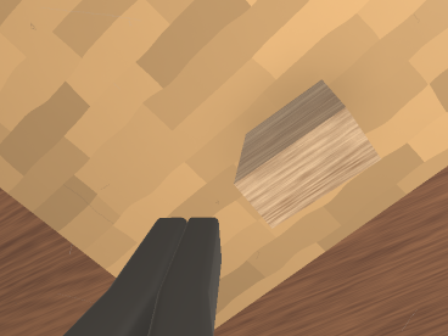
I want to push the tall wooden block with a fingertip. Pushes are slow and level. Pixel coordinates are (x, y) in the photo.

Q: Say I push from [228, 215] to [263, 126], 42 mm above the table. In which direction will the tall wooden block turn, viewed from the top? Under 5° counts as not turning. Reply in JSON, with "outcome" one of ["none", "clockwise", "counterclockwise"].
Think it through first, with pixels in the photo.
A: In the photo, it goes mostly up.
The center of mass is at [300, 144].
The push's line passes left of the center of mass.
Pushing up, left of the center of mass, turns it clockwise.
Answer: {"outcome": "clockwise"}
